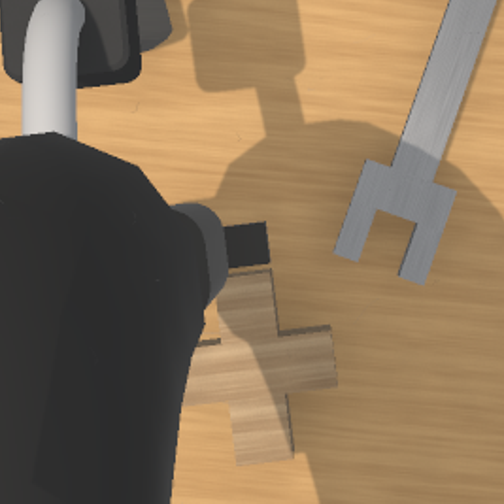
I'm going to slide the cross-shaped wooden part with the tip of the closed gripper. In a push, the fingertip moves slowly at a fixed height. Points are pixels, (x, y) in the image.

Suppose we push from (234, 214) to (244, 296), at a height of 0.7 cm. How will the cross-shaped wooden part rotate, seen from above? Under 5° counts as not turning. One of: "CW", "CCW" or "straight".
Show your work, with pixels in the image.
In the image, it goes mostly down.
The center of mass is at (254, 365).
The push's line passes through the center of mass.
Pushing down, through the center of mass, slides it with almost no turn.
Answer: straight
